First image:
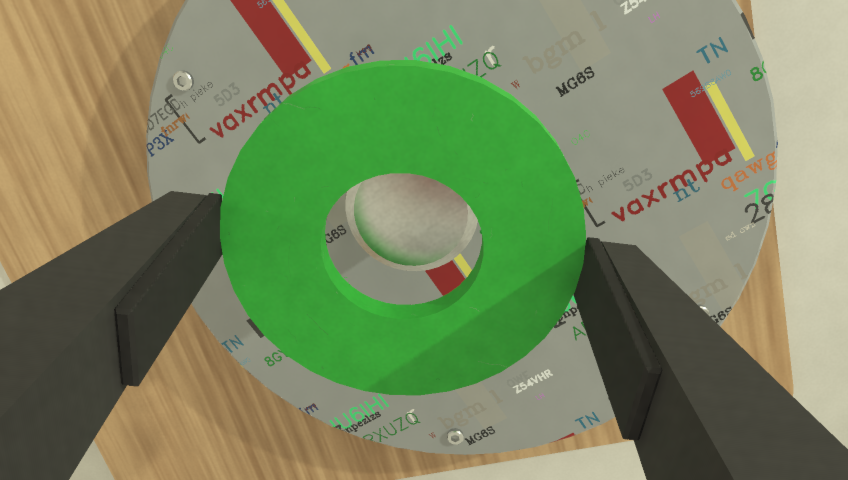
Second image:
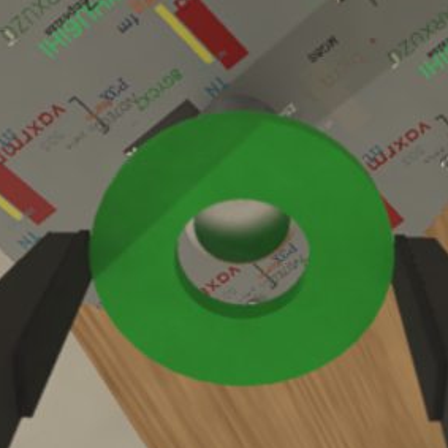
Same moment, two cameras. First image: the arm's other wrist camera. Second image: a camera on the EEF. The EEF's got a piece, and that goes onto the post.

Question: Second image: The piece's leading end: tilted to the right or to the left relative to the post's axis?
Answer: right

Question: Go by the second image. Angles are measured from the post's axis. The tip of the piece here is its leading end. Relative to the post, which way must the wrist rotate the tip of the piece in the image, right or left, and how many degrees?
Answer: Left, 4 degrees

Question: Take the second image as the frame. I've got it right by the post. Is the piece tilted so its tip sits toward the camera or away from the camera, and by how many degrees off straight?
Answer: Tip away from the camera, 4°

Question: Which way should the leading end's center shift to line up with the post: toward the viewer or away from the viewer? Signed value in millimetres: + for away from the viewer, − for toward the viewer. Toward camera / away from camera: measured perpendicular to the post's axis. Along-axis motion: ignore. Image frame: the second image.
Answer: 1.0
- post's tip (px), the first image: (410,213)
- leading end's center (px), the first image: (403,237)
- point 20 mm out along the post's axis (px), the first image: (396,253)
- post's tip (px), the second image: (242,223)
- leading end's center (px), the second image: (243,247)
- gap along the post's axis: 10.2 mm
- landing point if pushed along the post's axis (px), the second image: (242,219)
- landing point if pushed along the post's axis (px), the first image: (410,218)
